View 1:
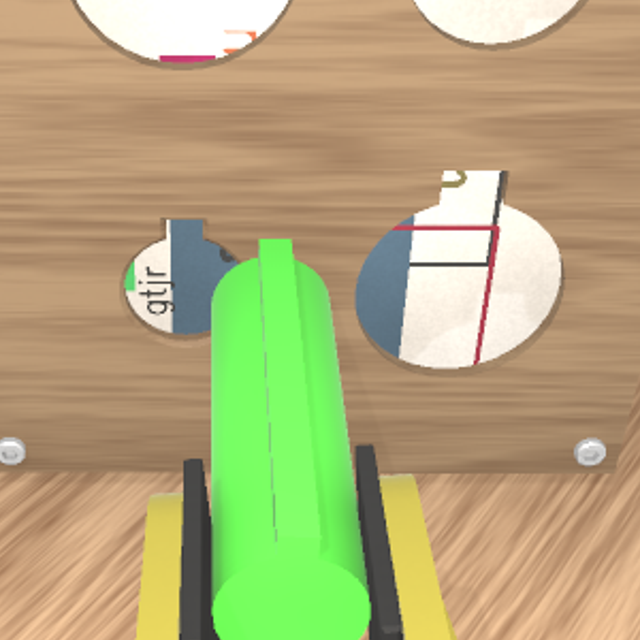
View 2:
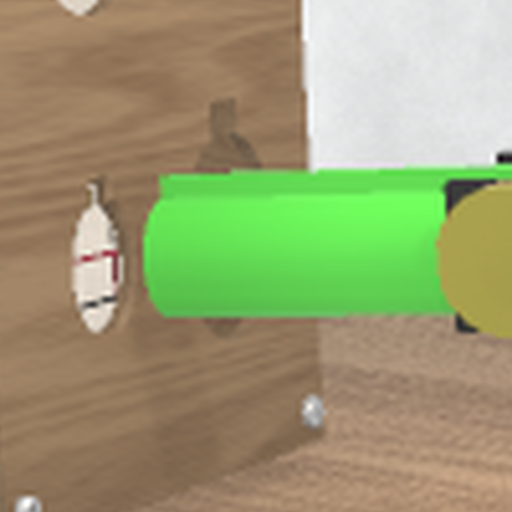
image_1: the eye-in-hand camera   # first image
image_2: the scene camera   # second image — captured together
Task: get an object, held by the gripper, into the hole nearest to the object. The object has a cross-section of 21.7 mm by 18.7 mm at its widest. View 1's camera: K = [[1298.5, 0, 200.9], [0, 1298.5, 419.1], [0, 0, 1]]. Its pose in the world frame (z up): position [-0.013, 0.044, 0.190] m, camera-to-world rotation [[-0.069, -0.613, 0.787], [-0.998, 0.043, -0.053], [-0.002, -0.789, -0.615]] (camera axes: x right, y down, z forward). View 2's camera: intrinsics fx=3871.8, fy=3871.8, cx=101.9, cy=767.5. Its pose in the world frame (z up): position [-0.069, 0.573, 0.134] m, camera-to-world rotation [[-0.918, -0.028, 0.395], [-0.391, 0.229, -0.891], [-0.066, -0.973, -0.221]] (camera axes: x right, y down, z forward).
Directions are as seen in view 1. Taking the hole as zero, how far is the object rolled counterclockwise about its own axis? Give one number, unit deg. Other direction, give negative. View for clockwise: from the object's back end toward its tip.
-2
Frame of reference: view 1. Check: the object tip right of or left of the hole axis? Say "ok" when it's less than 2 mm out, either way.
Right
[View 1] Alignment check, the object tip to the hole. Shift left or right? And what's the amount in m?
Left, 0.0135 m
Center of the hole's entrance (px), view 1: (185, 293)
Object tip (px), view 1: (270, 307)
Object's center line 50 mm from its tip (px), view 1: (285, 521)
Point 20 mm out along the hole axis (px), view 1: (183, 365)
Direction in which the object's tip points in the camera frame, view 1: [0.00, -0.61, 0.79]
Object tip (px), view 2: (170, 256)
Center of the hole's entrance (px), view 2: (105, 268)
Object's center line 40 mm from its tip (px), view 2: (411, 252)
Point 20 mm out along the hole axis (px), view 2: (225, 266)
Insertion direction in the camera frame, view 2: [-0.89, -0.04, 0.46]
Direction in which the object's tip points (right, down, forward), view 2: [-0.89, -0.04, 0.46]
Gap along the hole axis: 0.0043 m
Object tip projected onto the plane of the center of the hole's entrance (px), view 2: (145, 257)
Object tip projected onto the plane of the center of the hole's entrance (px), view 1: (269, 292)
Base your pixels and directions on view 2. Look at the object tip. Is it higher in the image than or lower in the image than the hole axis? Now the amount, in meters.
Higher, 0.0015 m
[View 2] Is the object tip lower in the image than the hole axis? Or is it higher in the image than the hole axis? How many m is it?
Higher, 0.0015 m
